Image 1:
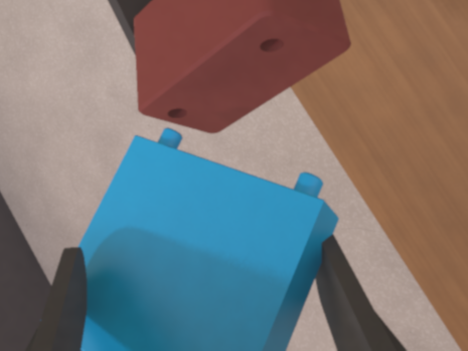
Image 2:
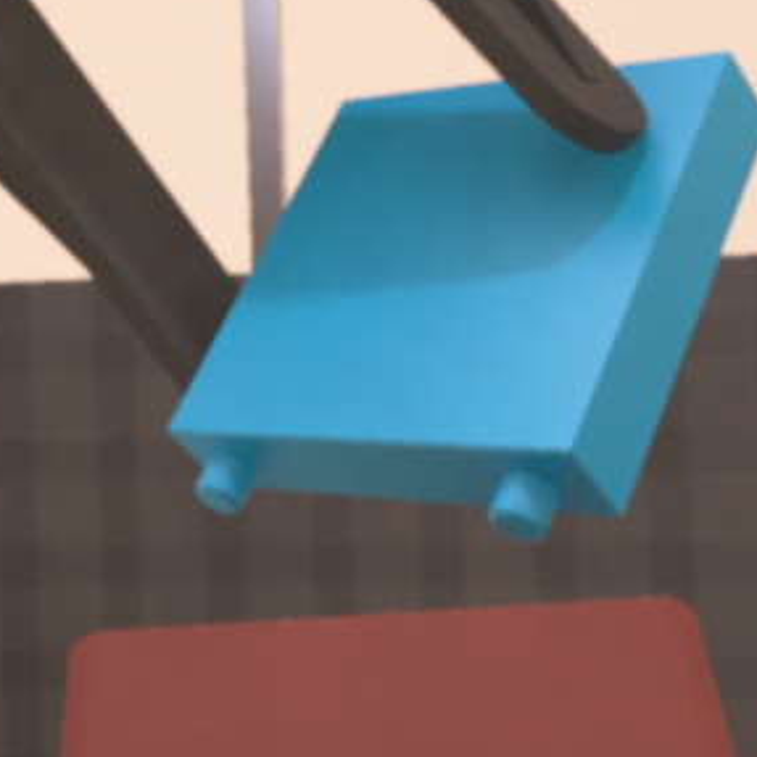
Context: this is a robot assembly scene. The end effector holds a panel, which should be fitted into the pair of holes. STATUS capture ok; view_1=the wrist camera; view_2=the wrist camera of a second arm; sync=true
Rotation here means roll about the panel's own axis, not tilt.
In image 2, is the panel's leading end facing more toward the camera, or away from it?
Toward
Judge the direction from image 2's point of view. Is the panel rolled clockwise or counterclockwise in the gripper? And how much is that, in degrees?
Clockwise, 28 degrees
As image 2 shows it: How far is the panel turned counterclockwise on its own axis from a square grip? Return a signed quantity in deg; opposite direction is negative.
-28
